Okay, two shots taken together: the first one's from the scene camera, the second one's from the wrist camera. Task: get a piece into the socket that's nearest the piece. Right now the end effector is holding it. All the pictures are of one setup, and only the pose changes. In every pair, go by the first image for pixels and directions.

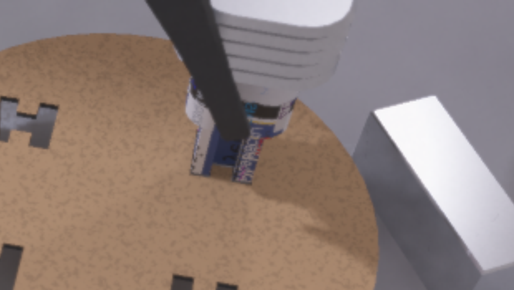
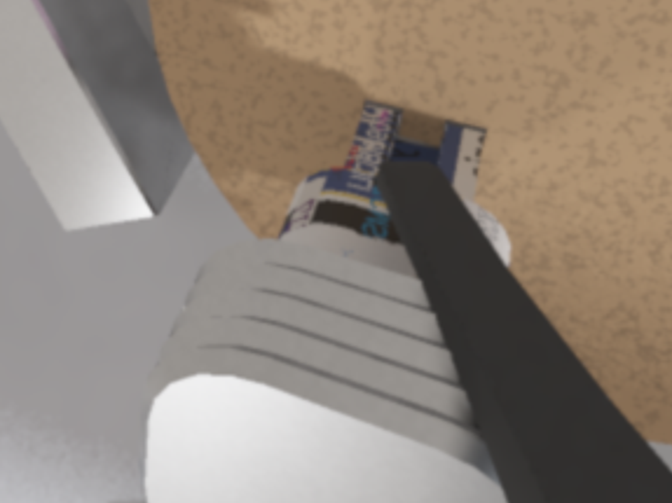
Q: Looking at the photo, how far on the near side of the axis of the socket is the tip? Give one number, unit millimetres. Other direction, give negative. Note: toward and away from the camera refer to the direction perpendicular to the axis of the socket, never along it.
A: 0

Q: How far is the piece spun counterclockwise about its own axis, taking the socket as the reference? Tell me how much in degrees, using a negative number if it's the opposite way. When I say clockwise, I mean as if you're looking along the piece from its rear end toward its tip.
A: 0

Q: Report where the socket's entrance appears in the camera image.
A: [223, 156]

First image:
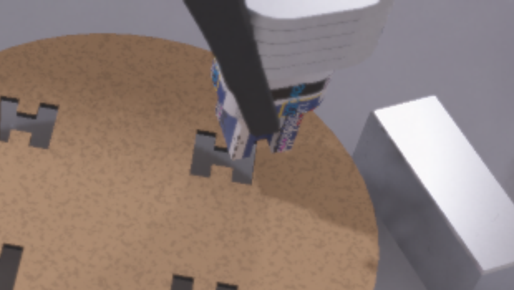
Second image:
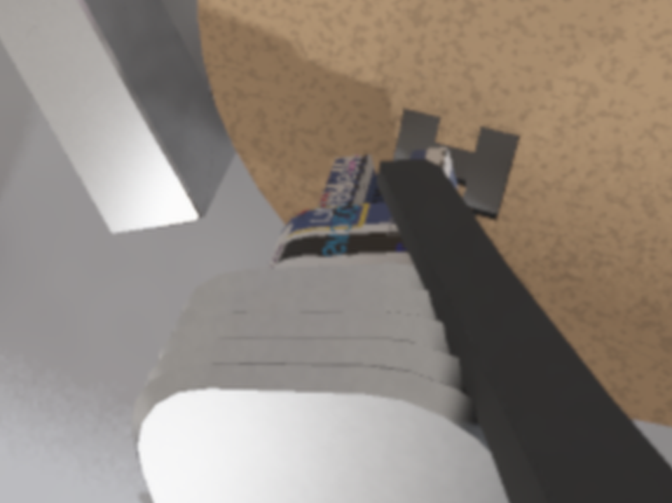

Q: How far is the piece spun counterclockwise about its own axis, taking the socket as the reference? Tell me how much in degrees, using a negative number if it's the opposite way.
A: +23

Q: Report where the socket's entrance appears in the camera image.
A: [223, 156]

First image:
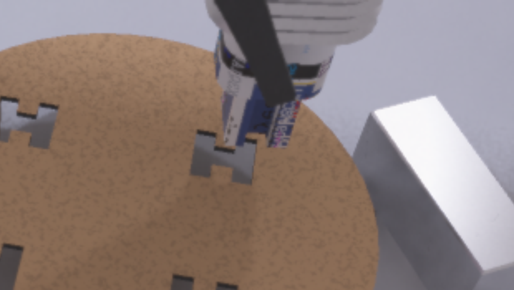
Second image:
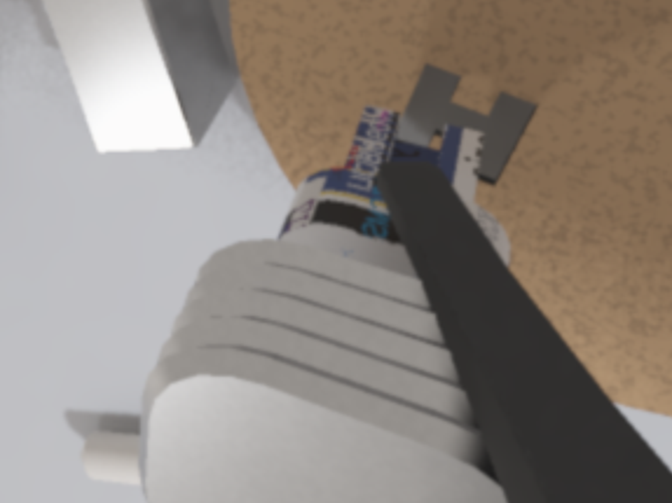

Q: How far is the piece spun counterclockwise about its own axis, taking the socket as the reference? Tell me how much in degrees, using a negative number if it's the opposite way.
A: +10

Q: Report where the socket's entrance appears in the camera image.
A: [223, 156]

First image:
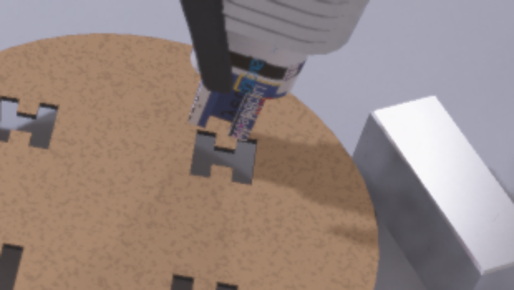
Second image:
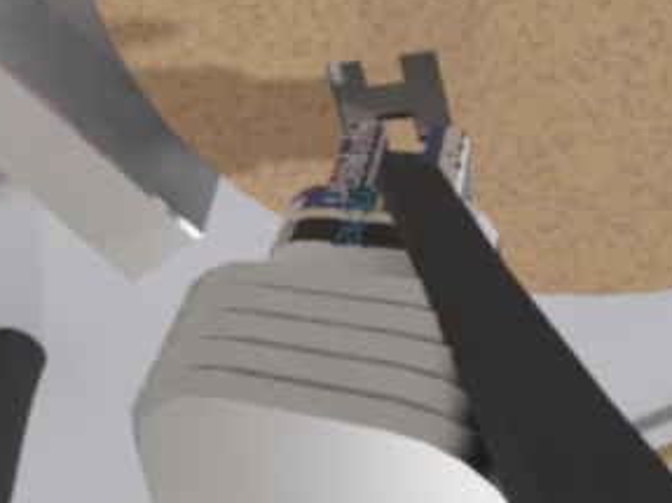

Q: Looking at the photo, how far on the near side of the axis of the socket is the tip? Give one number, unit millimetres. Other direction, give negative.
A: -2

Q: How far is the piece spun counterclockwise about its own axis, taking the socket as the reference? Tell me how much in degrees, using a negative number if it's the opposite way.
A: -6

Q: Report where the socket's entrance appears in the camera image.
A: [223, 156]

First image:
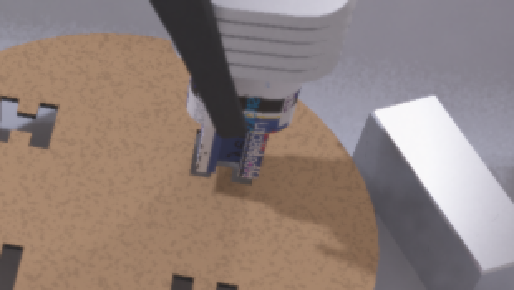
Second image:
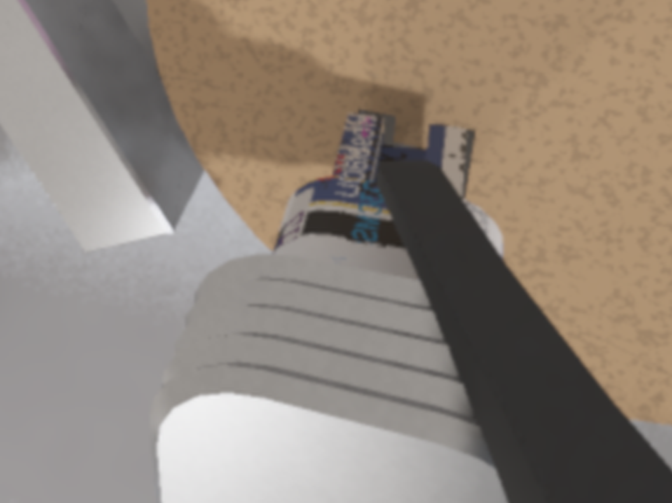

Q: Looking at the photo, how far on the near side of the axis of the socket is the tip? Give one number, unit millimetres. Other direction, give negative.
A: +4

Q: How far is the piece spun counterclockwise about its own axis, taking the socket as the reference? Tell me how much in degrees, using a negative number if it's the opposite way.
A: +2

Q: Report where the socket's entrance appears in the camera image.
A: [223, 156]

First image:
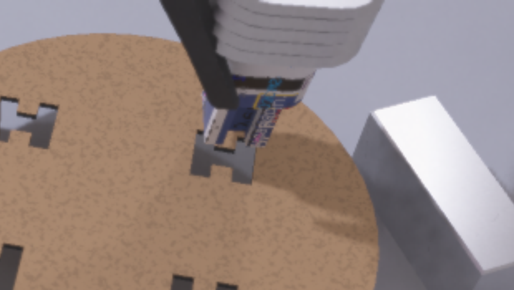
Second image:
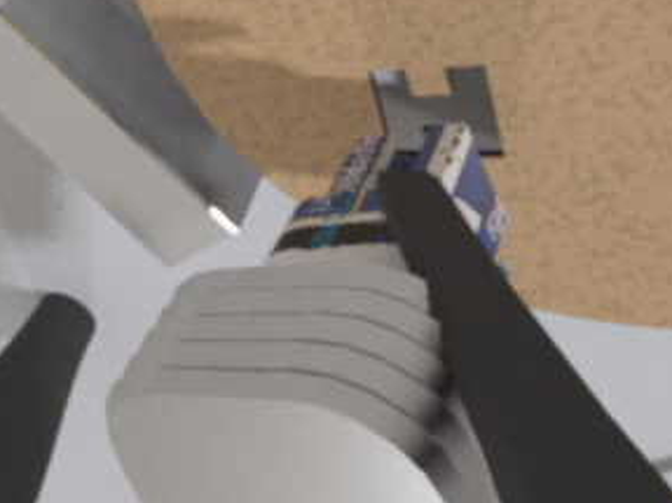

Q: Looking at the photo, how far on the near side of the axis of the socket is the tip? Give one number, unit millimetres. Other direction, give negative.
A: -3

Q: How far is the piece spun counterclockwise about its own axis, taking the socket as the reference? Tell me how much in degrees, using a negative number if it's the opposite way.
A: +11

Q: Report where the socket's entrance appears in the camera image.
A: [223, 156]
